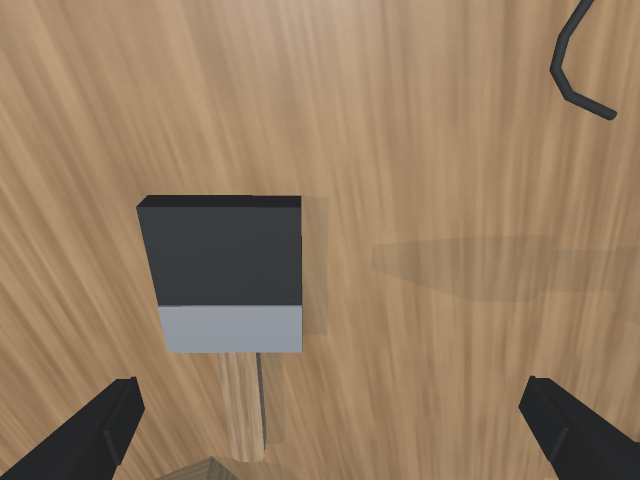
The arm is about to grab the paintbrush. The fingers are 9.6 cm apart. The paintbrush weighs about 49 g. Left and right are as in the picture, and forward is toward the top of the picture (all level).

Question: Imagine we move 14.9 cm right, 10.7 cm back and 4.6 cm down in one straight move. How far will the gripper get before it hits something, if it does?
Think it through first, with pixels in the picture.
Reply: Path of the gripper's tip: [335, 391] to [628, 462]
Height above the table: 7.7 cm to 3.1 cm
Nothing is in the way.
Answer: All the way

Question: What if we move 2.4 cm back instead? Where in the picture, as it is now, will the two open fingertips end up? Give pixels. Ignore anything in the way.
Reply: [159, 452] and [502, 449]

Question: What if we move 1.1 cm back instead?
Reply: [150, 421] and [513, 419]

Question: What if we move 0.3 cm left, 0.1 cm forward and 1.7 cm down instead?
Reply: [151, 339] and [484, 340]
